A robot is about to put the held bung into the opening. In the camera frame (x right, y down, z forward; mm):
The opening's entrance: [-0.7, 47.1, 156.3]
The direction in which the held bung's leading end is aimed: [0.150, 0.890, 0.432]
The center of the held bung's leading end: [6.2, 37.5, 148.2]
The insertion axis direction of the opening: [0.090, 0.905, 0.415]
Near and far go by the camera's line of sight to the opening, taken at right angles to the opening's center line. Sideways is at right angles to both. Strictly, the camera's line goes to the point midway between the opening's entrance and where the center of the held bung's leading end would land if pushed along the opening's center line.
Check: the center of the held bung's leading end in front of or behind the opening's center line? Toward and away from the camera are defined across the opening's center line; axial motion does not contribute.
In front
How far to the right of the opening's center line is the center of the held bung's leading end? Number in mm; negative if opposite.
+8
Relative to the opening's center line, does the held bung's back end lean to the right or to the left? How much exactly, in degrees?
3.5 deg left
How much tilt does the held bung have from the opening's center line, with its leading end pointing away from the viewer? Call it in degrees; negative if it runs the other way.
+1.1
